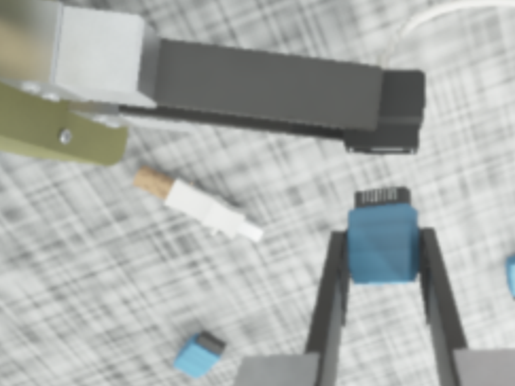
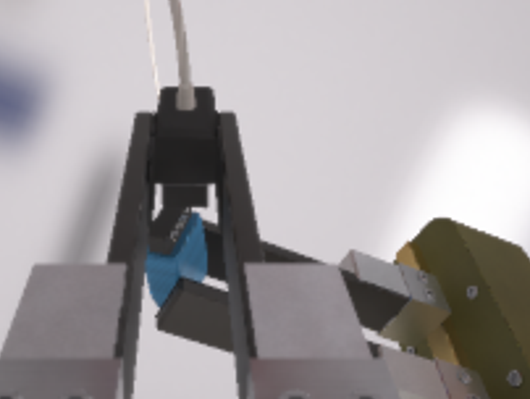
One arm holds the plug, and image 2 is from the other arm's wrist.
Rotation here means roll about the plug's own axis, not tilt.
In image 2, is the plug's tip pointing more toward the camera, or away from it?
toward
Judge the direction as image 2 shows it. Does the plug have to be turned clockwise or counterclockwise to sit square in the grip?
counterclockwise
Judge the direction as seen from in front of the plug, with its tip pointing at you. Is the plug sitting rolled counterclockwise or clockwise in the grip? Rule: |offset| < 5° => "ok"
clockwise
